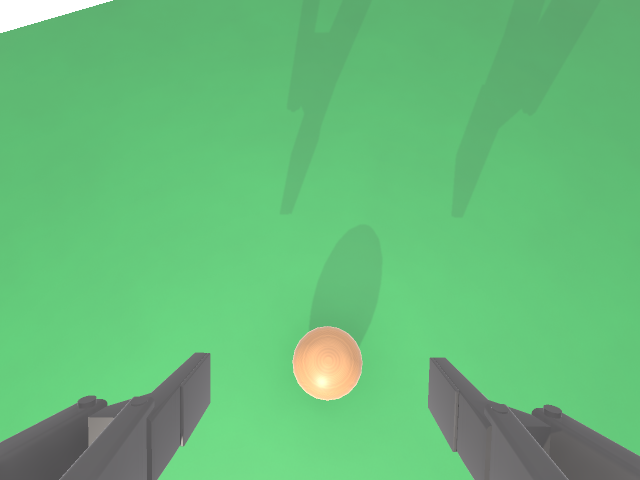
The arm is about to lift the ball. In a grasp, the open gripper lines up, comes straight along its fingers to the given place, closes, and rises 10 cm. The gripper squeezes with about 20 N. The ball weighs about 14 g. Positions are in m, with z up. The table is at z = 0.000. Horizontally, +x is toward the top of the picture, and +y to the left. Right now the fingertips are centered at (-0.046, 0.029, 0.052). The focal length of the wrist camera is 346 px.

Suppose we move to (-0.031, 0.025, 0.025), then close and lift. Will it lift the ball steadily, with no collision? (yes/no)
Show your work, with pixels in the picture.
Open fingertips: (237, 344) and (417, 348)
Their height above the table: 0.025 m
Way in: clear.
The fingers overlap it by 0.015 m from their tips.
Width at the pads: 0.034 m
Once gripped, the pads press on it about 10° from head-on.
Weight: about 14 g
Center of mass: (327, 362)
The pads can hold that.
Answer: yes
